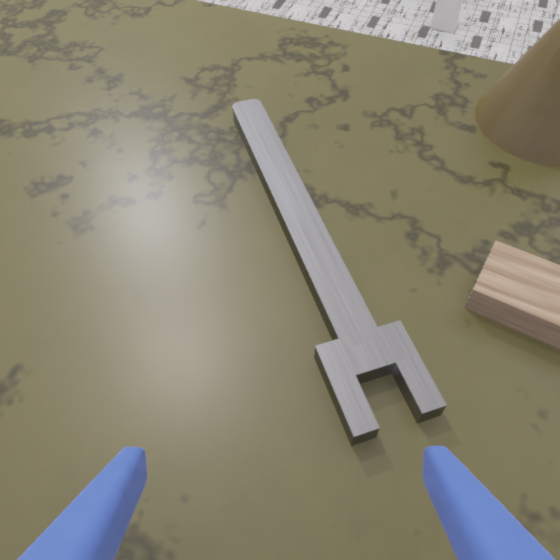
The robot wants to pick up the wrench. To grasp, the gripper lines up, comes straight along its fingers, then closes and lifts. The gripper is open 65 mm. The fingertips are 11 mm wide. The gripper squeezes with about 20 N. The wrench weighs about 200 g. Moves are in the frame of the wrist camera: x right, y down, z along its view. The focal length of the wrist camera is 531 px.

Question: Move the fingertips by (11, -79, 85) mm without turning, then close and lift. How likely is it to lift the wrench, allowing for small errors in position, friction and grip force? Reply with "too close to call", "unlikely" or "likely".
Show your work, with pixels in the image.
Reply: Open fingertips: (229, 188) and (394, 187)
Their height above the table: 24 mm
Way in: clear.
Between the pads: nothing. They close 14 mm to the side of it.
Answer: unlikely

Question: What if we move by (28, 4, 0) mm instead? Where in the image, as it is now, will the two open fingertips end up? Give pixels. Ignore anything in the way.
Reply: (266, 479) and (543, 478)

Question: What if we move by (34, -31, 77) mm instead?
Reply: (287, 313) and (458, 312)
